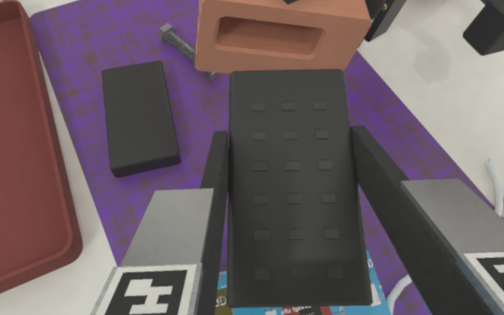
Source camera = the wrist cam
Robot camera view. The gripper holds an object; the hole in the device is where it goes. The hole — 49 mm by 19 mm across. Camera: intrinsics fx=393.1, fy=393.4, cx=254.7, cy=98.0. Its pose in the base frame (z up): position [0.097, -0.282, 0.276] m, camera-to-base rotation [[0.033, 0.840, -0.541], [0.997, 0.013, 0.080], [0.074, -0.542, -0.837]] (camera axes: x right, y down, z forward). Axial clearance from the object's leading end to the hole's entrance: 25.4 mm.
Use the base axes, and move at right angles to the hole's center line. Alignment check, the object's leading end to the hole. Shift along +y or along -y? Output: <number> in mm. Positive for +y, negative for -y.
-5.5
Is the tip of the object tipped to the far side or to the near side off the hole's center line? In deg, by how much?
near side, 10°
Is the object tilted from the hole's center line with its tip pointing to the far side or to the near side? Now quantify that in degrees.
near side, 10°
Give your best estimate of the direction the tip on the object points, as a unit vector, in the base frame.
[-0.99, 0.01, 0.13]
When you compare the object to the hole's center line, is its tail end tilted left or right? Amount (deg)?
left, 2°
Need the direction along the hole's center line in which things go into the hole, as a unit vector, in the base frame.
[-1.00, 0.00, -0.06]
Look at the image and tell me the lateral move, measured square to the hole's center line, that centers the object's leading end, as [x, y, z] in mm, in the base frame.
[0.1, -5.5, -1.8]
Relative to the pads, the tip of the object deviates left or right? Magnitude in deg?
right, 1°
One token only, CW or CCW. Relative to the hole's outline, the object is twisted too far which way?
CCW
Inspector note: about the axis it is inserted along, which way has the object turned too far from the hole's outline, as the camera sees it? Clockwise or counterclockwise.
counterclockwise
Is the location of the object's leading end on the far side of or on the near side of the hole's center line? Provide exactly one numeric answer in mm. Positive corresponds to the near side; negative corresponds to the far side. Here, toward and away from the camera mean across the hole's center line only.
0.8
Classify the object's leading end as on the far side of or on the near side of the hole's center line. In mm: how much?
near side, 0.8 mm
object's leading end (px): (285, 79)
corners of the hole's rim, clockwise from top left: (220, 18), (324, 31), (312, 58), (215, 47)
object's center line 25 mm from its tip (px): (288, 133)
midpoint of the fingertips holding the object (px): (289, 149)
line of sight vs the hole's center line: 46°
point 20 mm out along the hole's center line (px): (271, 71)
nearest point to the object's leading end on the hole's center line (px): (272, 81)
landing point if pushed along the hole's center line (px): (281, 37)
